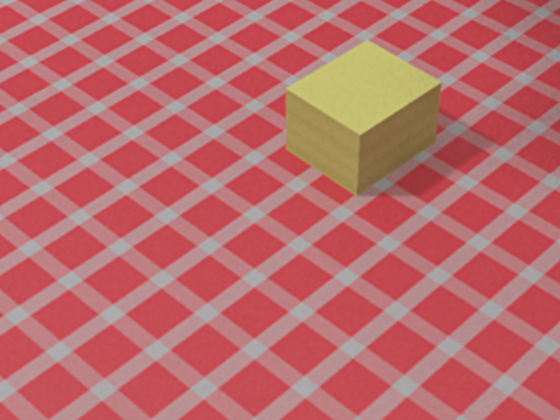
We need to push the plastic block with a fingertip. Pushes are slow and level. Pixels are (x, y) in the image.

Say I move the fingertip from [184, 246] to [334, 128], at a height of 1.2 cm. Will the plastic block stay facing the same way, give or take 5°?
Yes
